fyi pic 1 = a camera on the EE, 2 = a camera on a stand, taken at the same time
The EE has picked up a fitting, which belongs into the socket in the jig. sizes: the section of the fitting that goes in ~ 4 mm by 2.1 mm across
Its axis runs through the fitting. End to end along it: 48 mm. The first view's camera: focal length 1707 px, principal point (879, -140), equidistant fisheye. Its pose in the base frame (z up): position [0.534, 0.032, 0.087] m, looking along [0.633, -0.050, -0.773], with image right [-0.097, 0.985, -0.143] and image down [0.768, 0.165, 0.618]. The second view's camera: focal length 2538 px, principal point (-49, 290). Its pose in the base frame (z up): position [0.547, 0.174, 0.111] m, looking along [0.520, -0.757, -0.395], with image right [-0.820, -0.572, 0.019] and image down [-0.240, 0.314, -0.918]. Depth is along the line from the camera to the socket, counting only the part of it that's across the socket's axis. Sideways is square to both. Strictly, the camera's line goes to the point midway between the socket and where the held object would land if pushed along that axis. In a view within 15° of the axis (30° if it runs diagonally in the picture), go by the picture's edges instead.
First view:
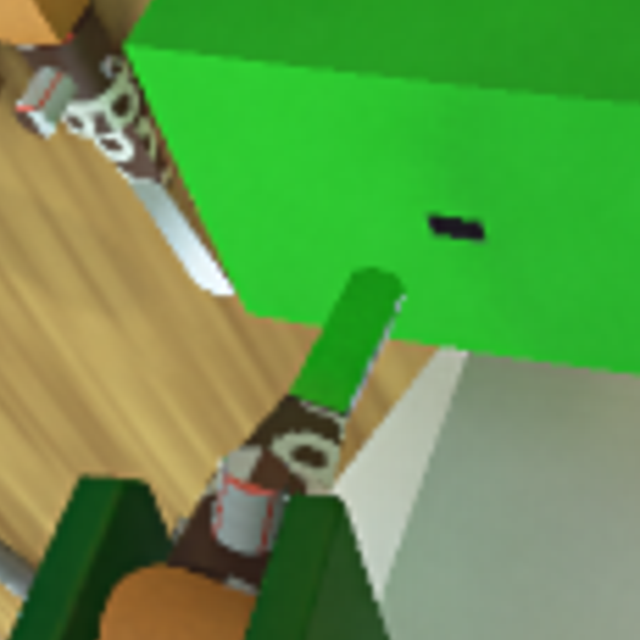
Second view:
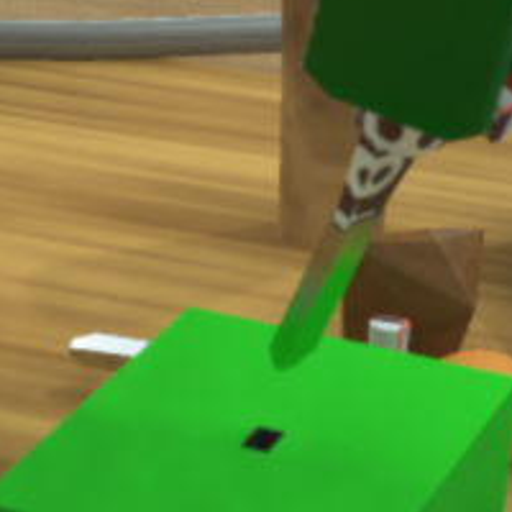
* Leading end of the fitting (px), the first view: (384, 276)
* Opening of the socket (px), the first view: (456, 228)
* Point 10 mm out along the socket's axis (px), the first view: (414, 335)
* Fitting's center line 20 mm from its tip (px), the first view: (302, 439)
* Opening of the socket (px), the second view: (262, 439)
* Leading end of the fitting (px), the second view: (283, 365)
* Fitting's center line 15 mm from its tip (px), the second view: (348, 233)
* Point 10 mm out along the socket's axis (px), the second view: (270, 331)
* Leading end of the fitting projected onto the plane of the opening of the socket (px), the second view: (279, 421)
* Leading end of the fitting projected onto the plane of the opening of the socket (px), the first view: (407, 221)
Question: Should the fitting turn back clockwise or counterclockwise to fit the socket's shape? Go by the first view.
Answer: counterclockwise
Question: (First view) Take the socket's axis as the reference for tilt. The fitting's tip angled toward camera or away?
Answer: away
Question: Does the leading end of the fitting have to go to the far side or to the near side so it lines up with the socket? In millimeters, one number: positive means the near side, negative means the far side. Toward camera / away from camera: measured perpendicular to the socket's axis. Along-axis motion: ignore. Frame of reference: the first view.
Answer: 1.8
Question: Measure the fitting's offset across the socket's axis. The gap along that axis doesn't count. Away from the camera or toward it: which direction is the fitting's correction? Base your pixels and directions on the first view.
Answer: Toward the camera.
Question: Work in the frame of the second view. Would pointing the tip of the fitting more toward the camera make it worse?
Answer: No
